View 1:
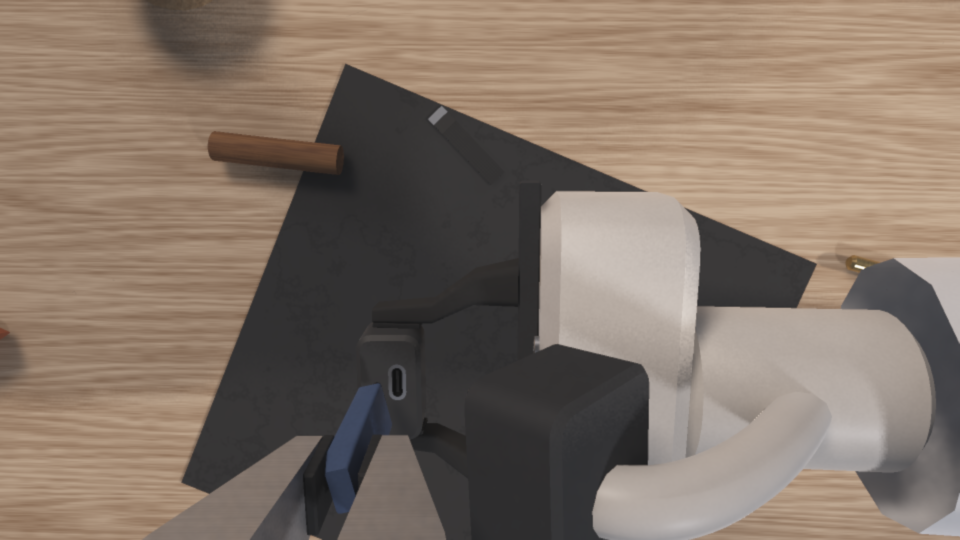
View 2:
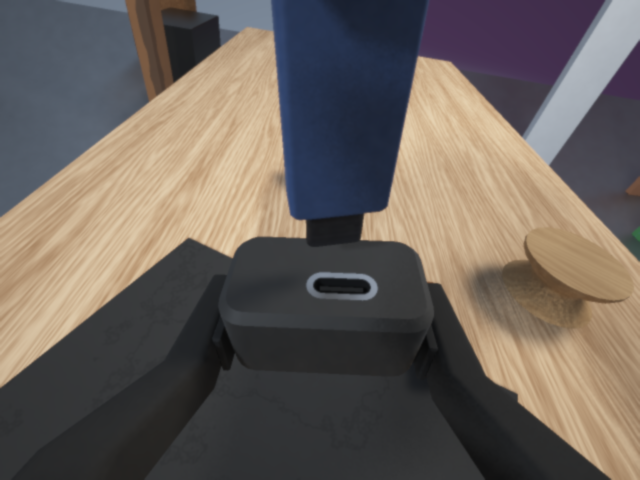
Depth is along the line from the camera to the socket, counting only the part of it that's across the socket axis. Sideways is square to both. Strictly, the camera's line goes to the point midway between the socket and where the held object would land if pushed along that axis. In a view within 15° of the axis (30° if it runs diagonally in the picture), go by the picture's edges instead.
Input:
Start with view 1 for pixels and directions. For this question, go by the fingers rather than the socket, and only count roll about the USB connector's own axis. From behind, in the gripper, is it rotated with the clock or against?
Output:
against
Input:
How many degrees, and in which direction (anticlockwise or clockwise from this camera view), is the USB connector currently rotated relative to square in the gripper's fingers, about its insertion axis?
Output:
13°, anticlockwise
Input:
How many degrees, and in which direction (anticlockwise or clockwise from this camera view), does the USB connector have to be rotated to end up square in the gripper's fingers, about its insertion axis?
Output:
13°, clockwise
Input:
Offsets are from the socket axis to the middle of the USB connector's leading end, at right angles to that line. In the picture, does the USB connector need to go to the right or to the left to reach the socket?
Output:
It needs to go to the right.
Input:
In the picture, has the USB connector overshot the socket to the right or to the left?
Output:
It has overshot to the left.
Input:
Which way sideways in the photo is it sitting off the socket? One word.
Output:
left
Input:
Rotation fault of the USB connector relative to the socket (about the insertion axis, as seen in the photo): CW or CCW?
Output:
CCW
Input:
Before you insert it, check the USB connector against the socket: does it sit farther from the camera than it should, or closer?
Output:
Farther
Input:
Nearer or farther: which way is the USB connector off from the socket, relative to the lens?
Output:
Farther
